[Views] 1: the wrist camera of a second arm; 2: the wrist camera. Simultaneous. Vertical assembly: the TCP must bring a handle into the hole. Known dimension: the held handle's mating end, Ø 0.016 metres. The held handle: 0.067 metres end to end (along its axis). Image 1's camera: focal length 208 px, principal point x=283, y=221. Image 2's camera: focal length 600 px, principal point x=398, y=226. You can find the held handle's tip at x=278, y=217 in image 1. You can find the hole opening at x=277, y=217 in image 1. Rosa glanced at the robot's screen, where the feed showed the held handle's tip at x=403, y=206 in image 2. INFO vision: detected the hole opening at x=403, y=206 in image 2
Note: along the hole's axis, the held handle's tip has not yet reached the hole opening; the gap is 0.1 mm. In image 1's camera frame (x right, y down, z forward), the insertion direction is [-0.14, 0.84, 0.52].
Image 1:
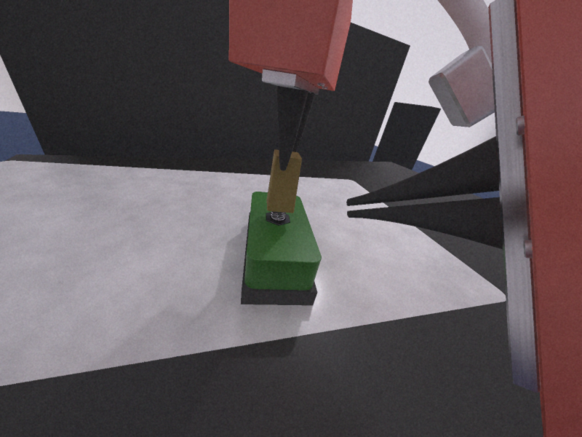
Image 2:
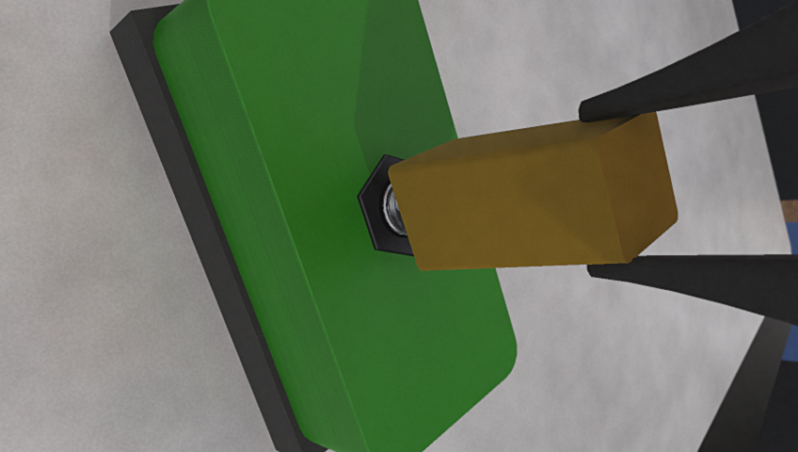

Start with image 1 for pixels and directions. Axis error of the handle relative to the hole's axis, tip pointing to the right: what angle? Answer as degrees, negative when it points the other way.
0
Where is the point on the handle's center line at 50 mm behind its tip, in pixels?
x=284, y=172
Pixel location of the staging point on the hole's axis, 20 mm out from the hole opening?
x=280, y=200
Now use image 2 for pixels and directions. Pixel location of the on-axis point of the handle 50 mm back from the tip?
x=561, y=190
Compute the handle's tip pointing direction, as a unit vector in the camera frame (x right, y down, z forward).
[-0.65, 0.04, 0.76]
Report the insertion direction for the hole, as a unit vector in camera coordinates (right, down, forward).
[-0.65, 0.04, 0.76]
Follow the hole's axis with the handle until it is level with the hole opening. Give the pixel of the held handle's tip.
x=403, y=206
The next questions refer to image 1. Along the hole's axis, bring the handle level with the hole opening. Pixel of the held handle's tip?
x=277, y=217
